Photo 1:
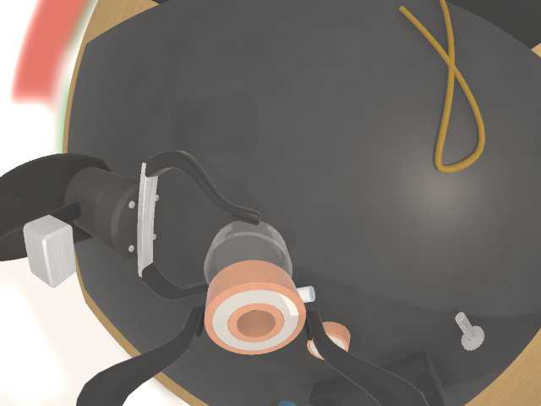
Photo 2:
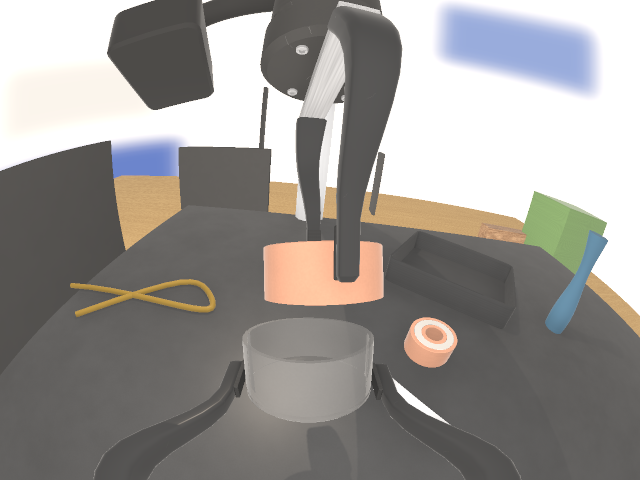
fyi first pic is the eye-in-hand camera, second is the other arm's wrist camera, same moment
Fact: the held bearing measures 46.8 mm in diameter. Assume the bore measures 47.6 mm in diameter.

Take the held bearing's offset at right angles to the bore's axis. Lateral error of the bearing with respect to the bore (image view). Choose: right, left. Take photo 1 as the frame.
Right
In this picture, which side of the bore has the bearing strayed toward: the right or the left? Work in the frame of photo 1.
It has strayed toward the right.
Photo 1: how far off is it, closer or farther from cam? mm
farther, 7 mm
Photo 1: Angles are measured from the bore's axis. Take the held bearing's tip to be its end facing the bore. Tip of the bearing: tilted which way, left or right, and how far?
5° to the left
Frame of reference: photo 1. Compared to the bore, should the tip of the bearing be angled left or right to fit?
Right.
